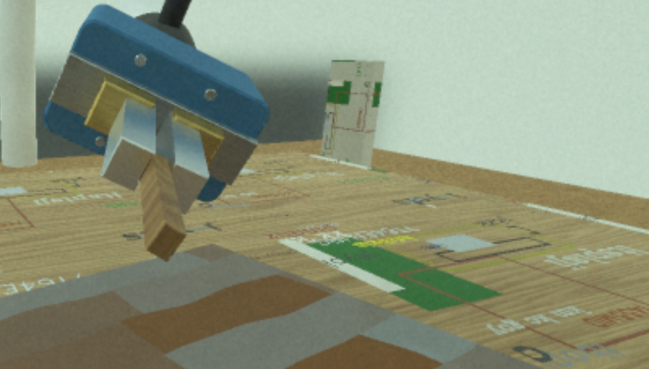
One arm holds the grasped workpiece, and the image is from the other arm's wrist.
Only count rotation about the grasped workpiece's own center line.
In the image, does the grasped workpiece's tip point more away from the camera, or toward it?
Toward
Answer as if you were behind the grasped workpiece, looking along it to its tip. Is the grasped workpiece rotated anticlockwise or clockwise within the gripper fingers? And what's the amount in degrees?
Anticlockwise, 6°
